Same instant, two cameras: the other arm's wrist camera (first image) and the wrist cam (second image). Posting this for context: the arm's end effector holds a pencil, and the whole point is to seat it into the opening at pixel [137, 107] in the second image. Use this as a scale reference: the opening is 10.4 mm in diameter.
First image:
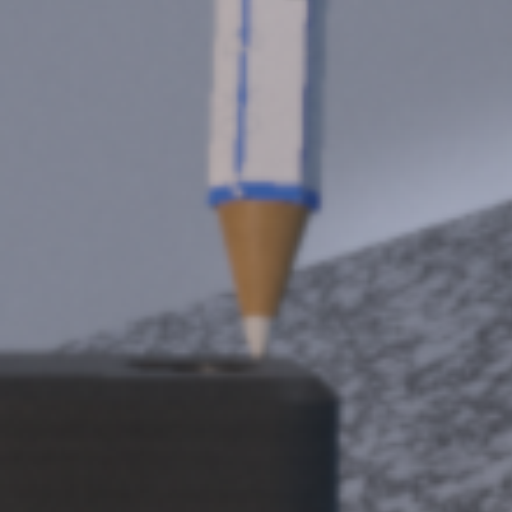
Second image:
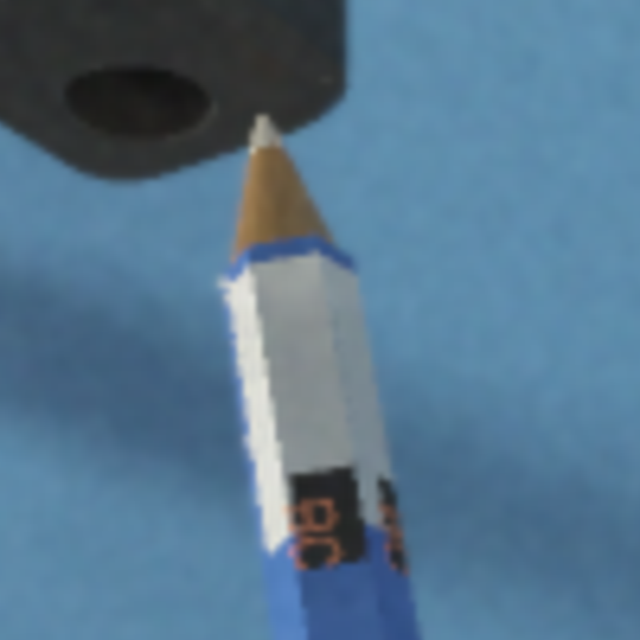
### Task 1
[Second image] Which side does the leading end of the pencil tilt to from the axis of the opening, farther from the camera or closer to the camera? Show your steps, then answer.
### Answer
If it were straight, the pencil would be seen about 60° from end-on
It's seen about 57° from end-on
Its tail end leans 60 - 57 = 3° closer to the camera, so its leading end points farther from the camera
Answer: farther
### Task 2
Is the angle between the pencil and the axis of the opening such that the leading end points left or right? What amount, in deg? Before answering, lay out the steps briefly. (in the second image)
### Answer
Leading end at (262, 119)
30 mm back along its center line: (323, 496)
If it were straight, that would be at (251, 510)
The difference has a component of 70.2 px right
At about 15.01 px/mm, that's 70.2 / 15.01 = 4.7 mm
Its tail end leans asin(4.7 / 30) = 9° that way, so its leading end points left
Answer: 9 deg left
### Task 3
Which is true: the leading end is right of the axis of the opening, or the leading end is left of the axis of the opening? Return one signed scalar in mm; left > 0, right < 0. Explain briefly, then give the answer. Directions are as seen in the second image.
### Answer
Leading end at (262, 119), opening at (137, 107)
Gap along the axis ≈ 0.2 mm
Pushed straight in, it lands at (262, 117)
Its miss has a component of 125.7 px right
Scale that way ≈ 13.98 px/mm
Offset = 125.7 / 13.98 = 9.0 mm
Answer: -9.0
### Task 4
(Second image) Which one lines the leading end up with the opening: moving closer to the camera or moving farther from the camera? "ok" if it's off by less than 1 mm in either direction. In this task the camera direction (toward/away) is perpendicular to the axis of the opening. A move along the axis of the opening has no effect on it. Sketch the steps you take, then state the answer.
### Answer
The second image: leading end at (262, 119), opening at (137, 107)
The first image: leading end at (258, 356), opening at (192, 365)
Let g be the gap along the axis, d the offset away from the second image's camera, and s the offset to the right in the second image
s ≈ 9.0 mm
In the second image it looks 0.3 mm out along the axis: 0.87 g + 0.5 d - 0.02 s = 0.3
In the first image it looks 5.4 mm across the axis (right is positive): 0.83 d + 0.55 s = 5.4
Solving: g = 0.2 mm, d = 0.5 mm
Answer: ok
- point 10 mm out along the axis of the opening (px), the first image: (194, 238)
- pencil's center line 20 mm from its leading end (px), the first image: (267, 121)
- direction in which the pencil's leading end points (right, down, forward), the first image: [-0.06, 0.99, -0.16]
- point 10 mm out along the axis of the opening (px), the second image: (130, 231)
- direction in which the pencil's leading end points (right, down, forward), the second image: [-0.16, -0.88, 0.44]
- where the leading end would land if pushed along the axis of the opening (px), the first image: (258, 359)
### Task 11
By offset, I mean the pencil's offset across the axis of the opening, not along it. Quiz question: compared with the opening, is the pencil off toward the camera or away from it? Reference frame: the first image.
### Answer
Away from it
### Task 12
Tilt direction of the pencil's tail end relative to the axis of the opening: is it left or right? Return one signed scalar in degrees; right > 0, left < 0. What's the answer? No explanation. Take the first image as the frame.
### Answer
2
